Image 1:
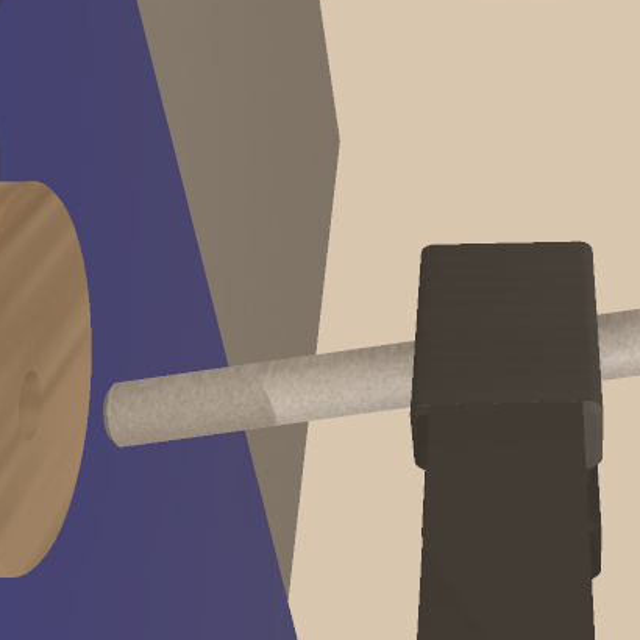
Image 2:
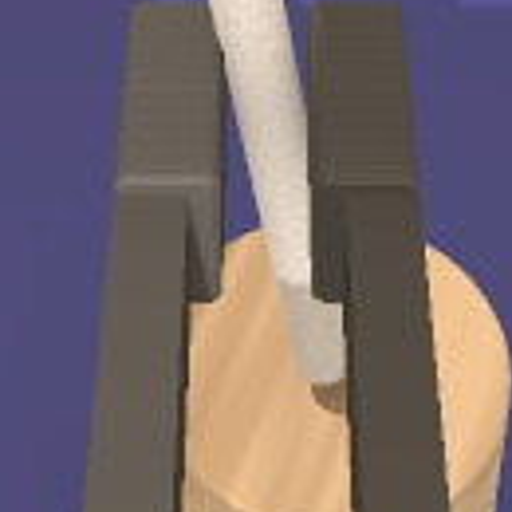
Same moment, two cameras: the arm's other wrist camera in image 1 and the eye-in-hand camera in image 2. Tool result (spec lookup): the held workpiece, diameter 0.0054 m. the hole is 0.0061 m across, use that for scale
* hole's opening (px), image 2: (342, 385)
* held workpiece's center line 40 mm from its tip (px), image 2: (255, 43)
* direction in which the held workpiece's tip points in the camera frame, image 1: [-0.98, 0.16, 0.08]
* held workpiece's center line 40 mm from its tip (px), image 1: (574, 351)
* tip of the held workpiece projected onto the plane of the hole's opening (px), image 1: (16, 417)
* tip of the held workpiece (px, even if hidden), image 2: (325, 361)
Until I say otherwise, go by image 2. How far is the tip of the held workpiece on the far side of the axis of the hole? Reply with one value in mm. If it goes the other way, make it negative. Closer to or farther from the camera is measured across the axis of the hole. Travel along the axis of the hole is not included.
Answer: -3
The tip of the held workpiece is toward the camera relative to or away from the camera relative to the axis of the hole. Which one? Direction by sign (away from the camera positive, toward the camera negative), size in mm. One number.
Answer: -3
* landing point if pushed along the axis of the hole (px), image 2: (323, 414)
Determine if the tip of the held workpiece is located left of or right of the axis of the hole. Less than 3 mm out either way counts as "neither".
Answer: neither
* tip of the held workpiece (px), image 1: (113, 415)
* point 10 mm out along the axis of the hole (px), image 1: (143, 403)
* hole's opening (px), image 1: (30, 405)
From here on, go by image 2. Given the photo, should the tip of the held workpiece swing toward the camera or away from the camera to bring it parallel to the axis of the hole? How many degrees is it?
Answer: 0°
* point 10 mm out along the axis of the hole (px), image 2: (345, 321)
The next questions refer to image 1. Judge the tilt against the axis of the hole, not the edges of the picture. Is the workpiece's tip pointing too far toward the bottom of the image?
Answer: Yes
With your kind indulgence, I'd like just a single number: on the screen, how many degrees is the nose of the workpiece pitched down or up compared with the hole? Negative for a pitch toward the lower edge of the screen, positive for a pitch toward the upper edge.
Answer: -6°
